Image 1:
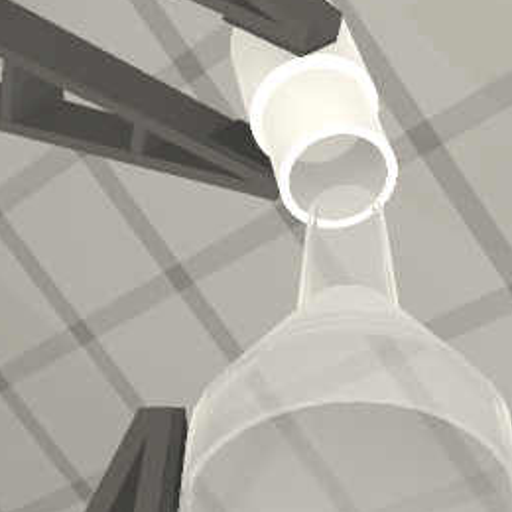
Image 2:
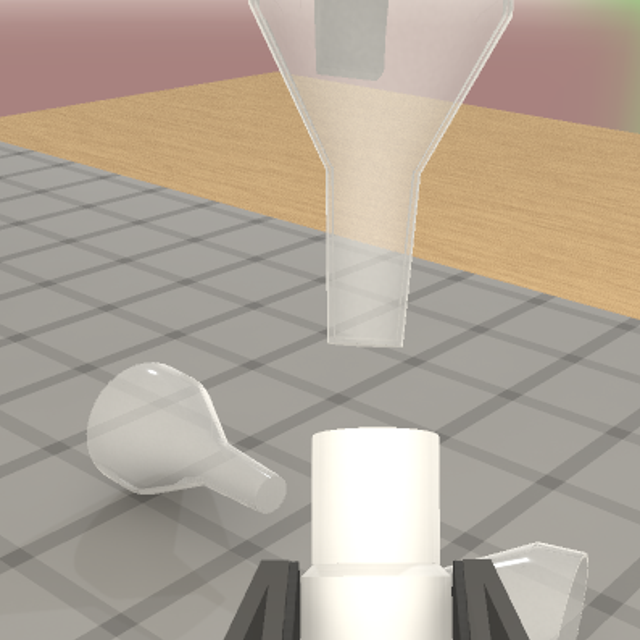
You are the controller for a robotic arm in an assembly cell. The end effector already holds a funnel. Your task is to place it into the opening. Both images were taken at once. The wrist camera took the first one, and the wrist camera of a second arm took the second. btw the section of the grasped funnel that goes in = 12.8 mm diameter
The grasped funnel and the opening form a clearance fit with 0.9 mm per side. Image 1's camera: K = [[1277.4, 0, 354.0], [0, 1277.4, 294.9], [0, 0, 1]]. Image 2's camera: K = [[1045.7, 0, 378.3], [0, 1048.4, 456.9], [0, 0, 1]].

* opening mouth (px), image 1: (338, 178)
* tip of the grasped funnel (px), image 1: (346, 216)
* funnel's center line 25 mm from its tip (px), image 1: (348, 336)
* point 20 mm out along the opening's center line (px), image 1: (367, 258)
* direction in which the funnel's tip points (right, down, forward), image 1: [-0.02, -0.62, 0.78]
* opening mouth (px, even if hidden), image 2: (375, 436)
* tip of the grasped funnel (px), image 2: (365, 345)
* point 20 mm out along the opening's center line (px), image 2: (375, 293)
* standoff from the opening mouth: 0.0123 m
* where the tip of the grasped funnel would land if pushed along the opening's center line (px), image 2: (365, 435)
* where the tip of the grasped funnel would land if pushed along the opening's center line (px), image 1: (328, 168)

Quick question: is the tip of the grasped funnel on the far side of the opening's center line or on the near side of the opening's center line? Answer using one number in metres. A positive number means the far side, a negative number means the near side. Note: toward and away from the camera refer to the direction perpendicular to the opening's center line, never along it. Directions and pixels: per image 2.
-0.0017

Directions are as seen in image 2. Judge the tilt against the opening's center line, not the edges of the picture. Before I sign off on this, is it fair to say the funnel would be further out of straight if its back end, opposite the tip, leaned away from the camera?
No

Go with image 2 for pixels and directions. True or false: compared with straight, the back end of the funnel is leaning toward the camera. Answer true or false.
true

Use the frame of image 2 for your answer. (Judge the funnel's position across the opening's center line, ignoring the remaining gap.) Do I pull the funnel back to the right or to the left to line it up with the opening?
right

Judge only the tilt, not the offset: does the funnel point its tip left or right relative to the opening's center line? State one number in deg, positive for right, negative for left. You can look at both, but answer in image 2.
-3
